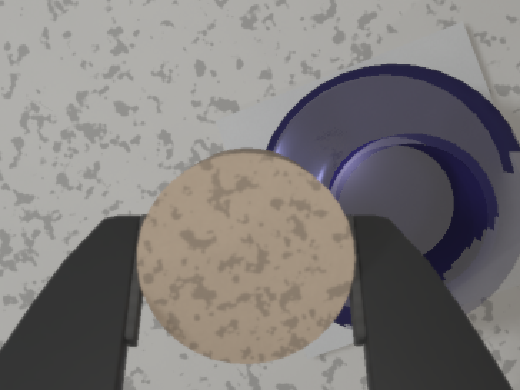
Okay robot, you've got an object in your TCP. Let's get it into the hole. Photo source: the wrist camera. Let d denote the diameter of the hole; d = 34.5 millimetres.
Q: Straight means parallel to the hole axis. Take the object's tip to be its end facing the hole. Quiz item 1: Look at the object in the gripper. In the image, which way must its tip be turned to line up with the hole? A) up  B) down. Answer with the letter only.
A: B

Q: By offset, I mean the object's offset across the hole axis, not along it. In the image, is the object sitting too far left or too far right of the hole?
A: Left

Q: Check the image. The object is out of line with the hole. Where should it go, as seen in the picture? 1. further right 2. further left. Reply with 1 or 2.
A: 1

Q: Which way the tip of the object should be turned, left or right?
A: It should be turned to the right.

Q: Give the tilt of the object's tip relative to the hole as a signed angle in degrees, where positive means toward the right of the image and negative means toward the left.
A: -7°

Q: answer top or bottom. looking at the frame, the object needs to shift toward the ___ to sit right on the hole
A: bottom

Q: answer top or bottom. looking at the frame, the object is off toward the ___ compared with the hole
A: top
